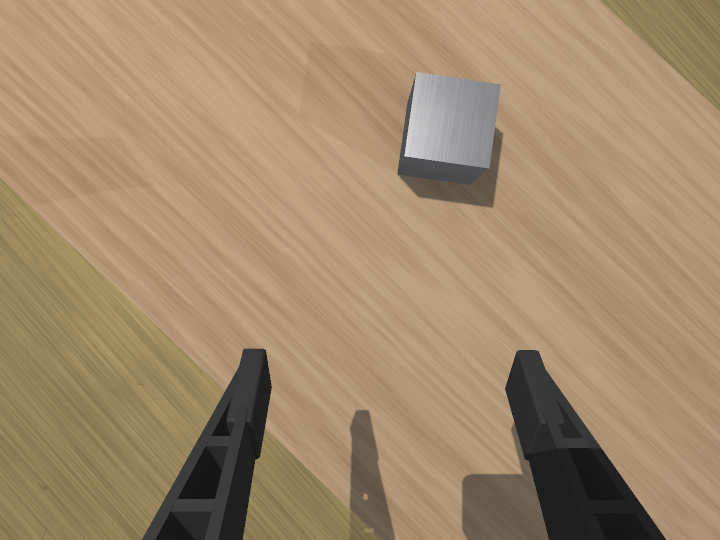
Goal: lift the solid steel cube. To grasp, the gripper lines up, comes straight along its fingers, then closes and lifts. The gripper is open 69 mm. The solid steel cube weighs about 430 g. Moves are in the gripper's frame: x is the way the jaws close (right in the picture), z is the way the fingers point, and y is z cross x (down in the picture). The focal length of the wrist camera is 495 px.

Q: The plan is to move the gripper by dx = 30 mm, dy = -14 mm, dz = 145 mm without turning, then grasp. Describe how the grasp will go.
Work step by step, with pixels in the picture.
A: Open fingertips: [368, 122] and [506, 123]
Their height above the table: 11 mm
Way in: clear.
The fingers overlap it by 39 mm from their tips.
Width at the pads: 39 mm
Once gripped, the pads press on it head-on.
Weight: about 430 g
Center of mass: [445, 132]
The pads can hold that.
Answer: It's held firmly, and lifts cleanly.
